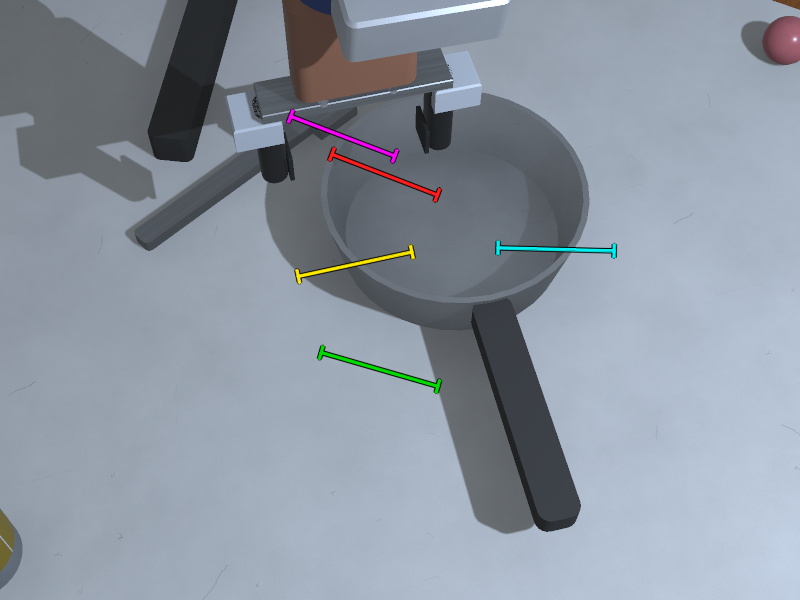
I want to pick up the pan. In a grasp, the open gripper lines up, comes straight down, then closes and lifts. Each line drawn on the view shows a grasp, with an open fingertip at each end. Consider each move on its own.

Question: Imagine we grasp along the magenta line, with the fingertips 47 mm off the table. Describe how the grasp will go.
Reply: The fingers miss it, and close on air.

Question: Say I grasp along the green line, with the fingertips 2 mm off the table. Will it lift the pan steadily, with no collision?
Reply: No.

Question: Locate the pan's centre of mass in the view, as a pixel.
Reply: [456, 231]
